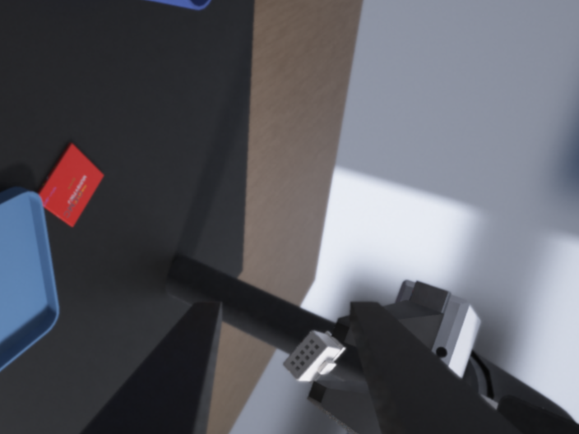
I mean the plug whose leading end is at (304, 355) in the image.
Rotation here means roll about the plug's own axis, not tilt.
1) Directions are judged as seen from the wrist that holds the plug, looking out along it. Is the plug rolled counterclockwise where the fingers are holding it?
yes
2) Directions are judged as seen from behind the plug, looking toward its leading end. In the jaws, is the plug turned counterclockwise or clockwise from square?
counterclockwise
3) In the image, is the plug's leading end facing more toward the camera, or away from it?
toward
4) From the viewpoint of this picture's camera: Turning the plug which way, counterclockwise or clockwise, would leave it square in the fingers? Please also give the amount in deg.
counterclockwise, 21 deg
